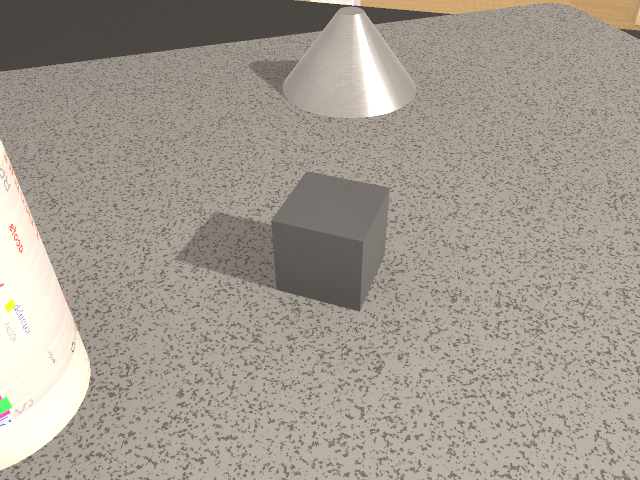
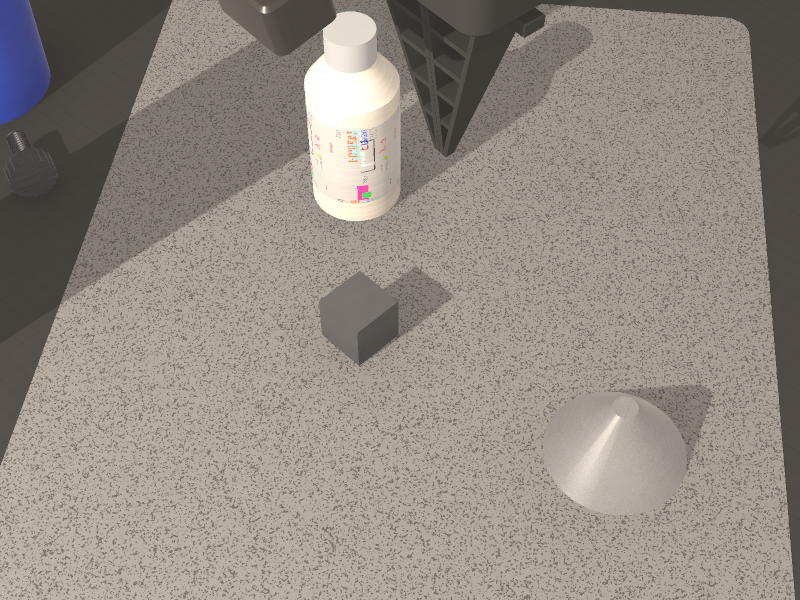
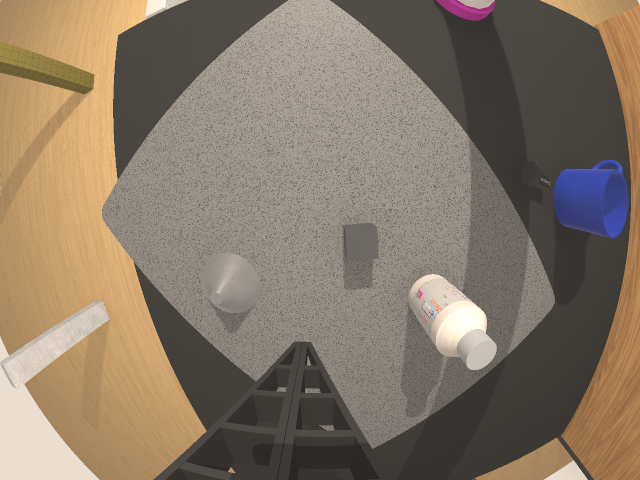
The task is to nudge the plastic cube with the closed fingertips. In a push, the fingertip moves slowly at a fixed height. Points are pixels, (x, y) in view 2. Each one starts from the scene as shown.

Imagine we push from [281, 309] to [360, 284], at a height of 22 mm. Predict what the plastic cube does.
It slides, and turns clockwise by about 15° (seen from above).

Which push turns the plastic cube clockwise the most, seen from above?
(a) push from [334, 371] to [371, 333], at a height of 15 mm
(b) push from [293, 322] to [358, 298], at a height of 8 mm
(b)

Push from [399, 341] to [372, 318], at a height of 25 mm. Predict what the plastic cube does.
It slides along with almost no turn.

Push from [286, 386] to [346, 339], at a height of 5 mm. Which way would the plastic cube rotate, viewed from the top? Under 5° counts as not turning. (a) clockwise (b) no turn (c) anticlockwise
b

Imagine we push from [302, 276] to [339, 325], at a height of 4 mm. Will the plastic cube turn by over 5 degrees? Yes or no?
Yes

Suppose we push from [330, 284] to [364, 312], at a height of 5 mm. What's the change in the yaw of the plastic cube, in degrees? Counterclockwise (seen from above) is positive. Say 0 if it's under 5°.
-26

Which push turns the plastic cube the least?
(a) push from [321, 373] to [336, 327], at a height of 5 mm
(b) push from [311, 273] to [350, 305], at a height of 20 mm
(b)

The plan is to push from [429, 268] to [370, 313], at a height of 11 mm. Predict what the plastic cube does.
It slides along with almost no turn.

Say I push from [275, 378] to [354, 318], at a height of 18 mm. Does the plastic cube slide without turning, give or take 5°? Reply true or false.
true

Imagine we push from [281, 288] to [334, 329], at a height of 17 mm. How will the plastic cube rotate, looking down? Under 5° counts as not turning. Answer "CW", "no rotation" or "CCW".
CCW

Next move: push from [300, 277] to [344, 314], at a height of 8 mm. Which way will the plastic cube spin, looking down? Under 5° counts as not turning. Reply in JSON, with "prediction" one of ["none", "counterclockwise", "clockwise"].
{"prediction": "none"}

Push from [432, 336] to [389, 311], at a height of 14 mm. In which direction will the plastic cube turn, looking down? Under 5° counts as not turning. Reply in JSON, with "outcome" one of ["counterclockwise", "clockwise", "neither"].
{"outcome": "counterclockwise"}

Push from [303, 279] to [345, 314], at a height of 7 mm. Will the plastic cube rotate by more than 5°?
No
